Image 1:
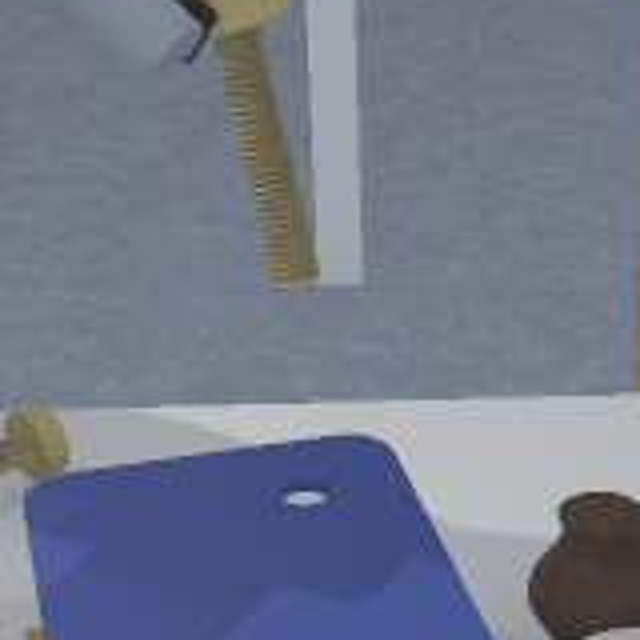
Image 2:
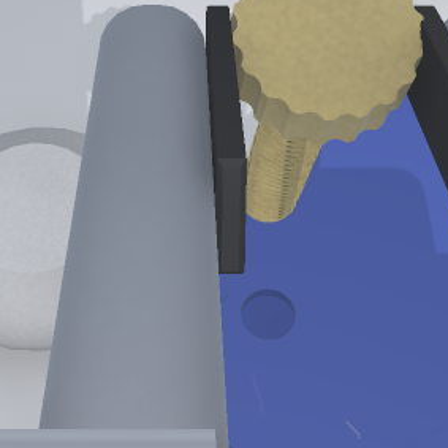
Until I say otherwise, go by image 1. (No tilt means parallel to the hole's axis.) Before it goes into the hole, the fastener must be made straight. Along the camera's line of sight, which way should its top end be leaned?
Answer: Toward the camera
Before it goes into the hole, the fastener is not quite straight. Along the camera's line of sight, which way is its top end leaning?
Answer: Away from the camera
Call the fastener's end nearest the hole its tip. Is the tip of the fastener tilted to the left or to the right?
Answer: The tip is tilted to the right.
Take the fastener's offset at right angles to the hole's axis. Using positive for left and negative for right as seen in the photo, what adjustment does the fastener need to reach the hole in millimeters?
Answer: +1 mm
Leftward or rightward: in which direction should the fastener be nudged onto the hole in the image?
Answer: Leftward
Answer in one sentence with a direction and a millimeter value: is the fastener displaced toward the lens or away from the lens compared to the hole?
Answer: It is displaced 2 mm away from the lens.
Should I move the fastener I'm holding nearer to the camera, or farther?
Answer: I should move it nearer.
